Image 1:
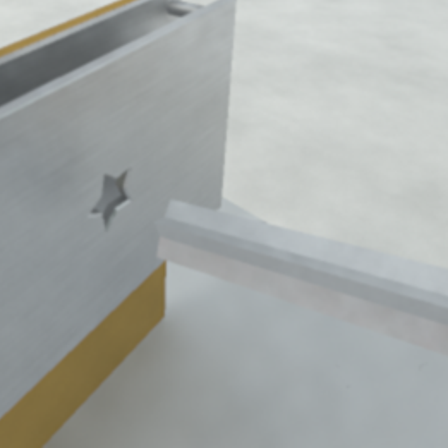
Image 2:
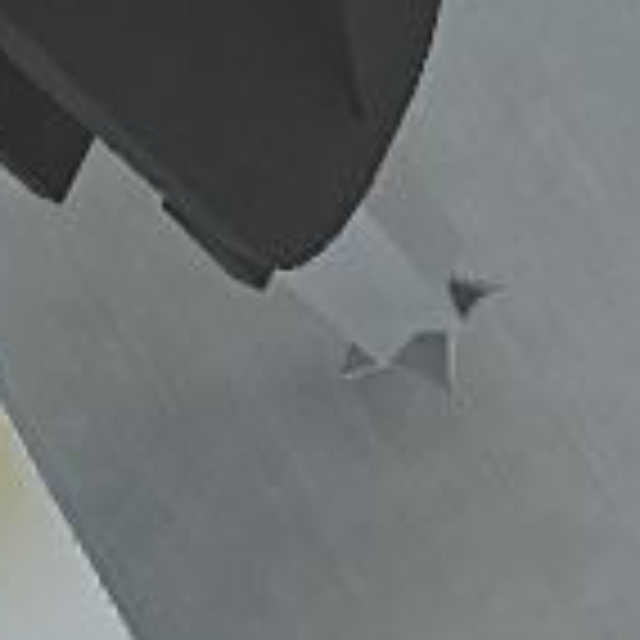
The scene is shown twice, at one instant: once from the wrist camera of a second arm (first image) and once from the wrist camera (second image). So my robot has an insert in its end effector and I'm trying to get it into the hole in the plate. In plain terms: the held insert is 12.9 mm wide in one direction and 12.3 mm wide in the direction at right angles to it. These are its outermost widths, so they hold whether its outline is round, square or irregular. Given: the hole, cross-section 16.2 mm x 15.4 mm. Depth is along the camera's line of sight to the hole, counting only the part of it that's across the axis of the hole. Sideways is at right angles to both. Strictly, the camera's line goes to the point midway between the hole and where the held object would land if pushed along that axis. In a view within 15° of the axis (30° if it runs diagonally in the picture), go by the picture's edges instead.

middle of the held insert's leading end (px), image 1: (167, 229)
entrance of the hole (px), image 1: (113, 197)
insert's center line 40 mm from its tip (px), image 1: (377, 291)
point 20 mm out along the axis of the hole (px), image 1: (182, 237)
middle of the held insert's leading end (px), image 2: (404, 291)
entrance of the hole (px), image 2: (403, 307)
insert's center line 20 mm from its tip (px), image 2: (353, 235)
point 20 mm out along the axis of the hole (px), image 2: (410, 264)
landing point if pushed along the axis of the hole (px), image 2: (399, 325)
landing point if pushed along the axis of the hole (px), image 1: (109, 196)
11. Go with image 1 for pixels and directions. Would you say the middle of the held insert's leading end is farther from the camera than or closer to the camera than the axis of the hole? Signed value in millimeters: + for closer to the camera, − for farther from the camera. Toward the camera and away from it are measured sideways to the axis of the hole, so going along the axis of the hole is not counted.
1.8
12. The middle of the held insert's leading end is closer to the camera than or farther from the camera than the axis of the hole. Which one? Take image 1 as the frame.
closer
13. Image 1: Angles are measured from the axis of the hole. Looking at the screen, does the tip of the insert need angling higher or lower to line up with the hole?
Higher
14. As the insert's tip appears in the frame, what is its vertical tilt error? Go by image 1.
Tip tilted down
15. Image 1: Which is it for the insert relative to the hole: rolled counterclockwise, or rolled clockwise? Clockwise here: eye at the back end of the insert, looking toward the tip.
counterclockwise
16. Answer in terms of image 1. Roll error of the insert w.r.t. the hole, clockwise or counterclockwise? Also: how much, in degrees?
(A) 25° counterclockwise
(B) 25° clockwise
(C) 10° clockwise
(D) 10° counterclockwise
A
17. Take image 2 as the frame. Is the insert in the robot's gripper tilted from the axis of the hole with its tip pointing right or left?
right
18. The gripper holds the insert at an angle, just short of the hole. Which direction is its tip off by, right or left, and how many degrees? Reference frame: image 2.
Right, 13 degrees
